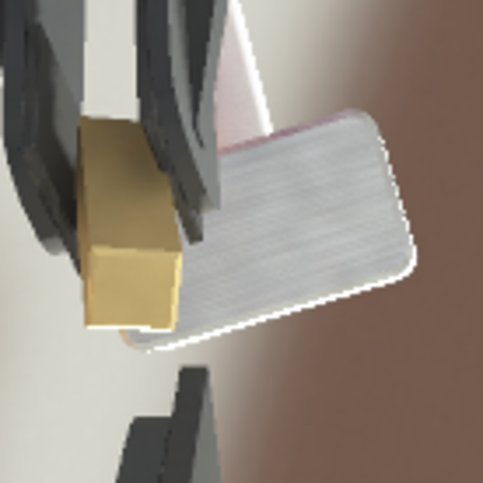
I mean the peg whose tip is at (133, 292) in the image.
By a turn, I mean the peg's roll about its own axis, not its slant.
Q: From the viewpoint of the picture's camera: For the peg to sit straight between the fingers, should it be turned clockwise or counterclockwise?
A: counterclockwise

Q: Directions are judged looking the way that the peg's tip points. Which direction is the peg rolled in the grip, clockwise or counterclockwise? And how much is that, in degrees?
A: 24 degrees counterclockwise
